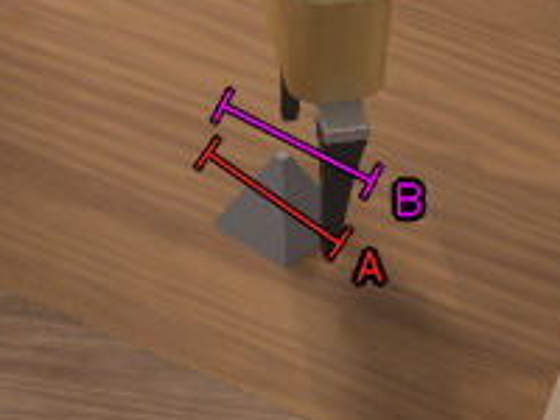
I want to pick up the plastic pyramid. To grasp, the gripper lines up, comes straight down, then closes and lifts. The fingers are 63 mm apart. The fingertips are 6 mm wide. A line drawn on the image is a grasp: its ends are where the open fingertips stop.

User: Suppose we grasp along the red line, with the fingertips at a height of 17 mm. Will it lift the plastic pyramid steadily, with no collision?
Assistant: Yes.
